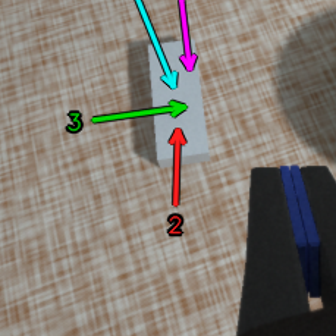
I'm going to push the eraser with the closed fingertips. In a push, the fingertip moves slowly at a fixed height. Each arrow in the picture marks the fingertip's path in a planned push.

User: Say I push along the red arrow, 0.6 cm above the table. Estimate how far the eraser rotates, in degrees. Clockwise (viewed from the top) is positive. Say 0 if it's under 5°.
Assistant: 0
